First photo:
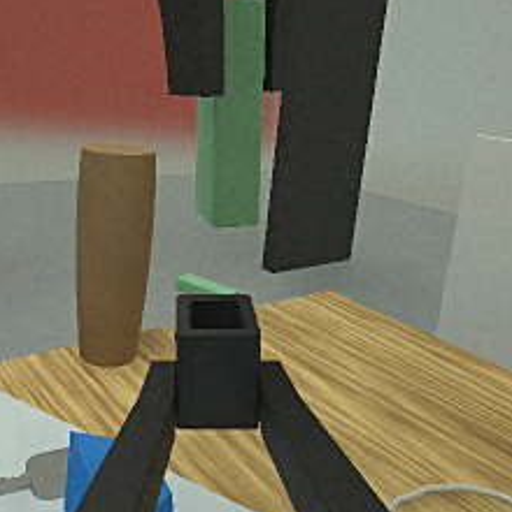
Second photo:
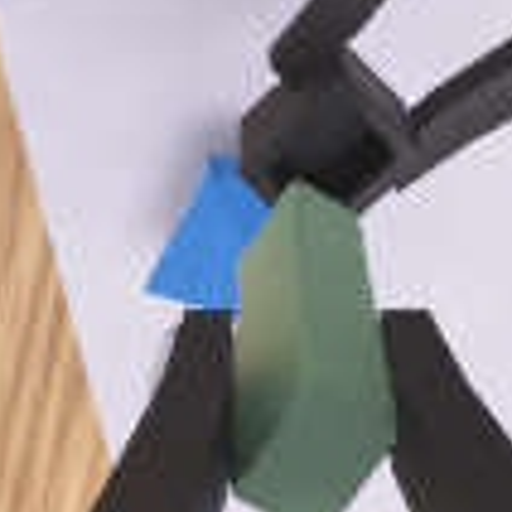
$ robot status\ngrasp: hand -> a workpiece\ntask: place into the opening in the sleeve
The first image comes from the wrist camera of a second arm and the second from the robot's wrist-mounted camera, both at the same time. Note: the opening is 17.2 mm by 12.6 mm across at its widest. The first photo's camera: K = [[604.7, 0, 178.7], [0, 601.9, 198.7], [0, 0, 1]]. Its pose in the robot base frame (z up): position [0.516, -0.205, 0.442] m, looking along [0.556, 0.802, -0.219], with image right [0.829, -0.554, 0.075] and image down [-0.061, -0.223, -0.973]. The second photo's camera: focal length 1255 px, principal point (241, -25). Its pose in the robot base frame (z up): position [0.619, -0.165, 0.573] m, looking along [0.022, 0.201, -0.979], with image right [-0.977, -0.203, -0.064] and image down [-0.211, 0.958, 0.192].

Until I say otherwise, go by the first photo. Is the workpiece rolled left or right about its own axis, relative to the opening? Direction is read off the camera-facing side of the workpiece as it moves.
Right
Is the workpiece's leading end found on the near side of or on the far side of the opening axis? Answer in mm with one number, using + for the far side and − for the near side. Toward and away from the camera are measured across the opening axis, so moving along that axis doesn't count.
6.1
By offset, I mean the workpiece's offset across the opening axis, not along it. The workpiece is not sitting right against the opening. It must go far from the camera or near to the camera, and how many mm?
Near to the camera, by 6.1 mm.
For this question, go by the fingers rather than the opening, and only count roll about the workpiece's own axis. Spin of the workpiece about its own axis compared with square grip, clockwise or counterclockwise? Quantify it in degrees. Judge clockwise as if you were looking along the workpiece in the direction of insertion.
Clockwise, 31°
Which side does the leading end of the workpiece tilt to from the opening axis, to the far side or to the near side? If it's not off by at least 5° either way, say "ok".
ok
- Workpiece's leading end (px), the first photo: (226, 218)
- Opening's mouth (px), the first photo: (215, 312)
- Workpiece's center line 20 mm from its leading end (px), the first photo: (227, 136)
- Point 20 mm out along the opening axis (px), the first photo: (216, 232)
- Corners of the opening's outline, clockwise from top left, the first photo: (189, 298), (238, 298), (245, 327), (189, 327)
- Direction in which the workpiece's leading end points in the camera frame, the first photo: [0.00, 0.98, 0.22]
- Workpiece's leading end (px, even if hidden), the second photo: (298, 241)
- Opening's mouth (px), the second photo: (331, 166)
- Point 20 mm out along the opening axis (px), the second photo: (340, 221)
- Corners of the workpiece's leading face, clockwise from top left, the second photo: (294, 180), (359, 217), (301, 301), (237, 265)
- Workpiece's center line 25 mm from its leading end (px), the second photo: (305, 333)
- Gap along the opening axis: 21.9 mm
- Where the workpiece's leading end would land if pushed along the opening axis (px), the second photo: (292, 179)
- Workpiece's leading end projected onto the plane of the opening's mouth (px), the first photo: (225, 302)
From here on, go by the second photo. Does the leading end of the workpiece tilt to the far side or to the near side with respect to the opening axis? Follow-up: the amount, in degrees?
0°
